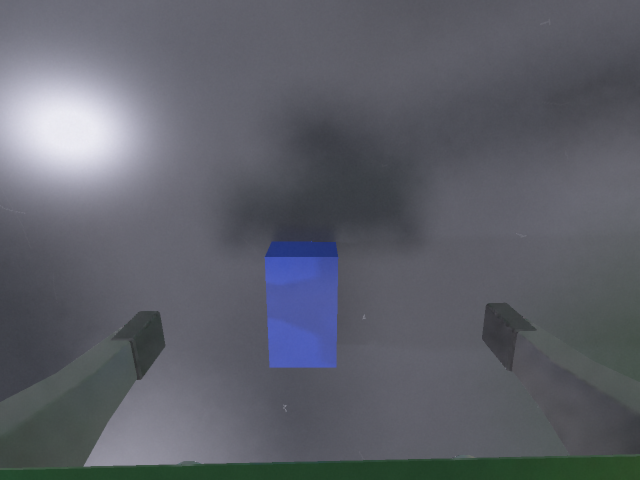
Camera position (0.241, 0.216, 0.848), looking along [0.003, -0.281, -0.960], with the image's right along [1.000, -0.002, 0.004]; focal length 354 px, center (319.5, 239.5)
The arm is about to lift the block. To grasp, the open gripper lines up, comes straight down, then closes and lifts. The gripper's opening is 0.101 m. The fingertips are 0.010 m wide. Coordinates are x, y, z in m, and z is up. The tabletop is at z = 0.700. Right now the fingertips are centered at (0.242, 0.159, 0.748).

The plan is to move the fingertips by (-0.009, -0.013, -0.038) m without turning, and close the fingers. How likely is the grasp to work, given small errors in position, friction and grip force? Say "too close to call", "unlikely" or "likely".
likely
